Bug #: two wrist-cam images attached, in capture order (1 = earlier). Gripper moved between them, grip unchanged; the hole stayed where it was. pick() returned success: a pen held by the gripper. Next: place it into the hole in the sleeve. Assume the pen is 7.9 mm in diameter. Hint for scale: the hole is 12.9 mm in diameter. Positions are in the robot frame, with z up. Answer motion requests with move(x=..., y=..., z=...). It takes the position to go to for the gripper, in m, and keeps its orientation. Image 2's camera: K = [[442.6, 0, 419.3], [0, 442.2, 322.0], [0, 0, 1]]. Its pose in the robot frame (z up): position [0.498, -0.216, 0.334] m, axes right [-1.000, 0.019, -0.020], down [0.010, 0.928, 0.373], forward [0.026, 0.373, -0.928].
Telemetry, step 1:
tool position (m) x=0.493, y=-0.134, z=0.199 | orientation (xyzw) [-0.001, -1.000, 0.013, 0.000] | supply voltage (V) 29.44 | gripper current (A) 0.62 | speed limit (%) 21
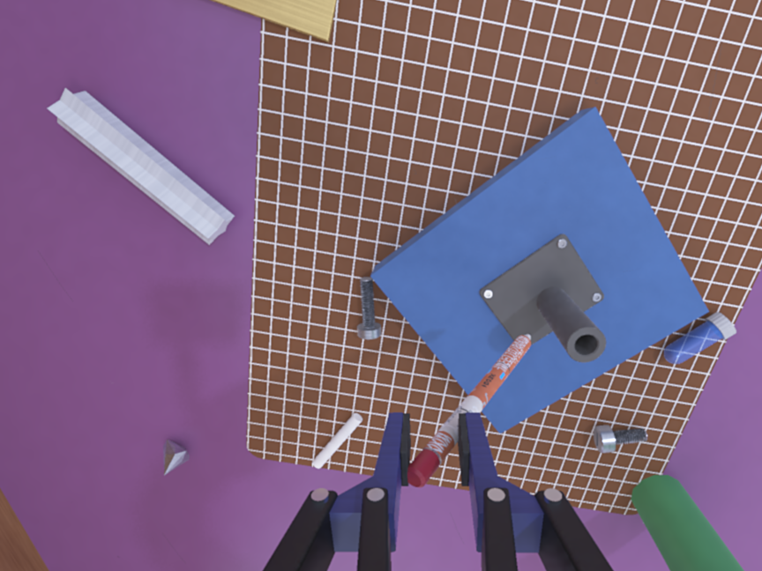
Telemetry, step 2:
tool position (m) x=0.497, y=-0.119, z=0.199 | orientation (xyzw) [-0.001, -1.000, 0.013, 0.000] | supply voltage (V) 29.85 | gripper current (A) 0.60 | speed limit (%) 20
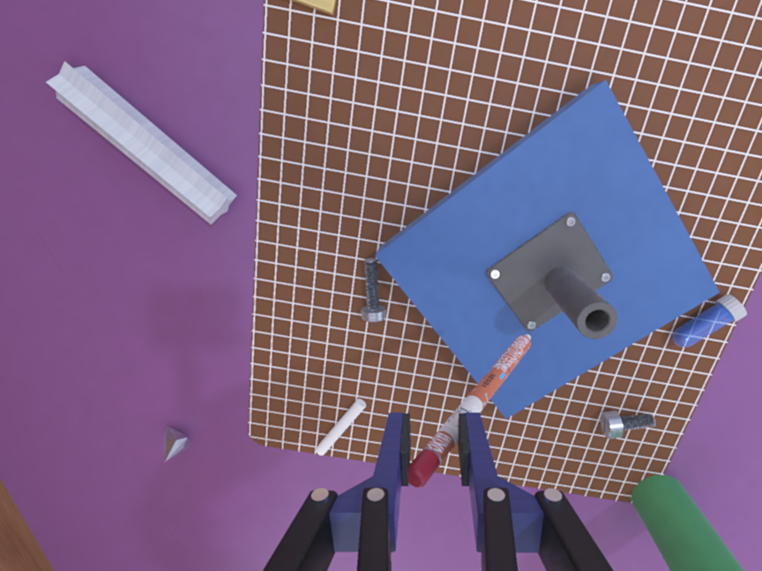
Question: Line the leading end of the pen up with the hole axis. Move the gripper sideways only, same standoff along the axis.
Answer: move(x=0.458, y=-0.121, z=0.199)
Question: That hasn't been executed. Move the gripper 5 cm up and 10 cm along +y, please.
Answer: move(x=0.497, y=-0.019, z=0.249)
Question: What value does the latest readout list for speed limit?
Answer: 20%
